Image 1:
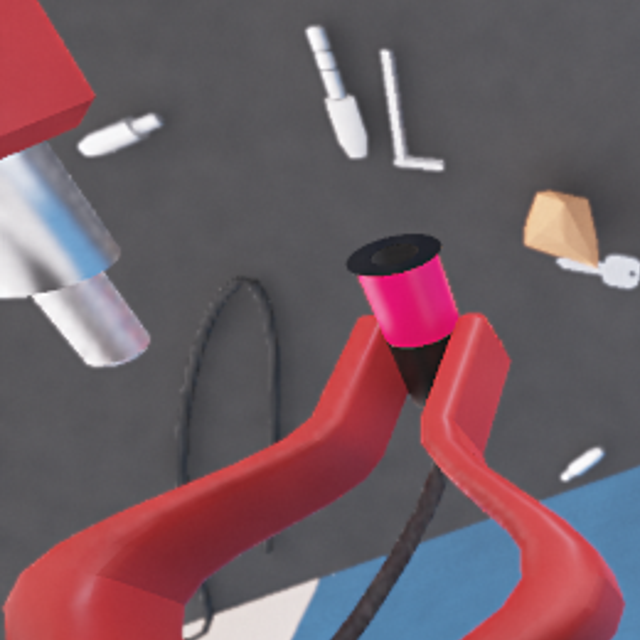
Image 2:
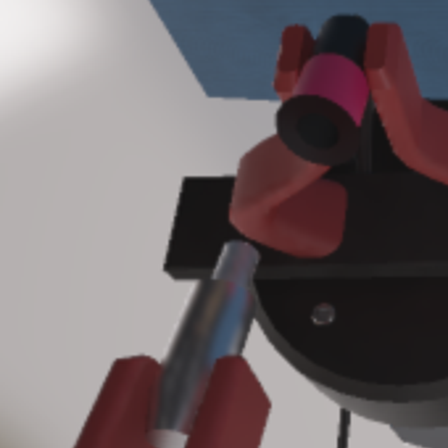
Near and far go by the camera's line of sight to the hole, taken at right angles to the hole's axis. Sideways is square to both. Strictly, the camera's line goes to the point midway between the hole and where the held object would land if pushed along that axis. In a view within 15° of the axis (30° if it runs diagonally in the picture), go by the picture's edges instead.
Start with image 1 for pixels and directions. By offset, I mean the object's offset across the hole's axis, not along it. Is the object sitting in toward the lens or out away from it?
in

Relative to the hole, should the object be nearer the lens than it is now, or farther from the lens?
Farther

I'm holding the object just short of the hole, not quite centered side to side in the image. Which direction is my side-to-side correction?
Rightward.

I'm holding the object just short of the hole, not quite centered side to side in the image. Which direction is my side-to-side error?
Leftward.
